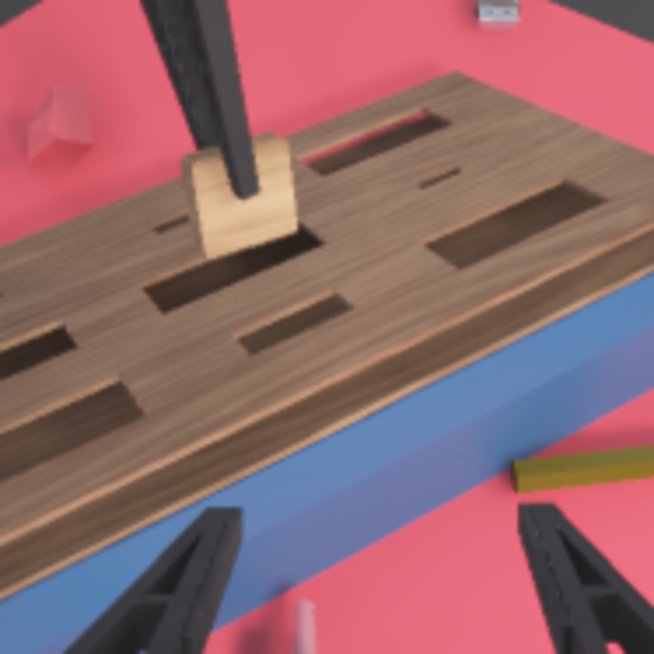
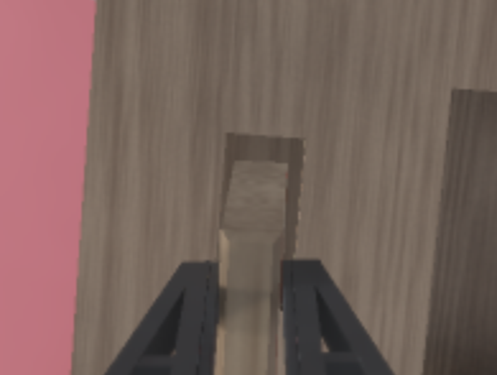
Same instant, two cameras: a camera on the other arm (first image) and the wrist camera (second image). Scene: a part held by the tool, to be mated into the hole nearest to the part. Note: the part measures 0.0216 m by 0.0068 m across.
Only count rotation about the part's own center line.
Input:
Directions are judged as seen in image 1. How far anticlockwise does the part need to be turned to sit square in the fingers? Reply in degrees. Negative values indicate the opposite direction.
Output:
3
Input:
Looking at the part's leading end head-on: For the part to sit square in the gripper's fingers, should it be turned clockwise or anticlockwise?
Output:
clockwise
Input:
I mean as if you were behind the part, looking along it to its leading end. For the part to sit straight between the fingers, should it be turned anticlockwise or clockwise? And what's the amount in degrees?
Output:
3° anticlockwise
